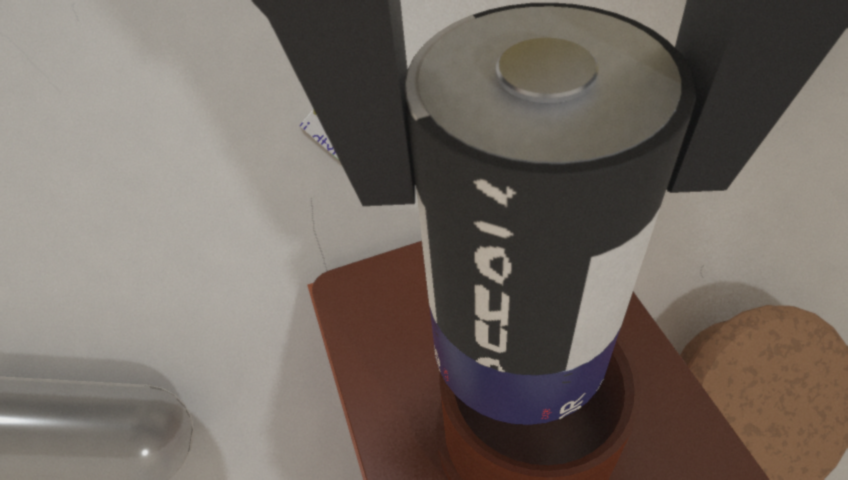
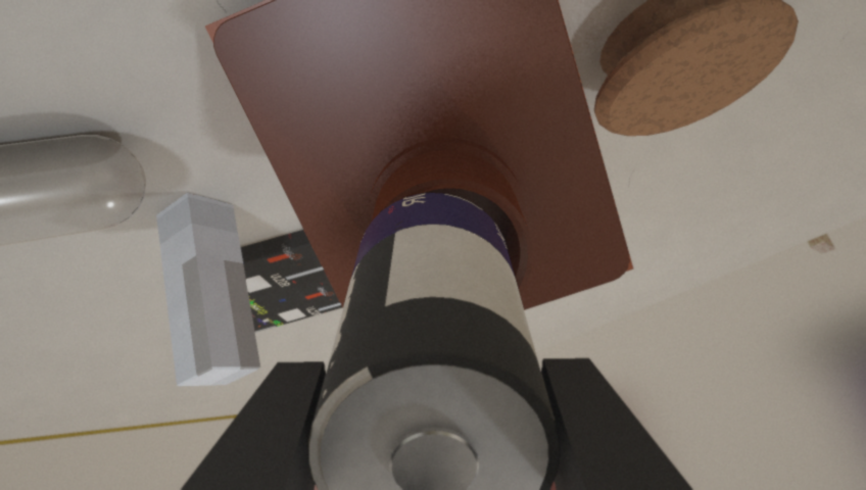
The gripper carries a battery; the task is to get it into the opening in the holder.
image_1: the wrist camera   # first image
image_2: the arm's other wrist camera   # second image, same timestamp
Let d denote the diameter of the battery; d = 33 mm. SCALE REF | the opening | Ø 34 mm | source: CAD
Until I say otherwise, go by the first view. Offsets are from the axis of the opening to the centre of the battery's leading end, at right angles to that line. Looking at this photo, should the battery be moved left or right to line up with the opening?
It should be moved right.
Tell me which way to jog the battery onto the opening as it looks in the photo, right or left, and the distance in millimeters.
Right, 4.3 millimeters
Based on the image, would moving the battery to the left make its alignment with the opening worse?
Yes
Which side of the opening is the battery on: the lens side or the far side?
the far side
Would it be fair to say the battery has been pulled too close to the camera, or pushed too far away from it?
pushed
